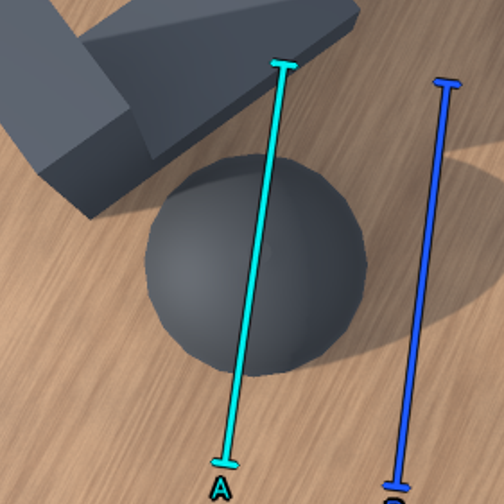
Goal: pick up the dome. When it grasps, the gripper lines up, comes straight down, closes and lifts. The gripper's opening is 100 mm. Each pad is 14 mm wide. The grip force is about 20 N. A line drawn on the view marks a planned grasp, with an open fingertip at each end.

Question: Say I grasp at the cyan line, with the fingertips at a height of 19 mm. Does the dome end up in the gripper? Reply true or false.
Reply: false
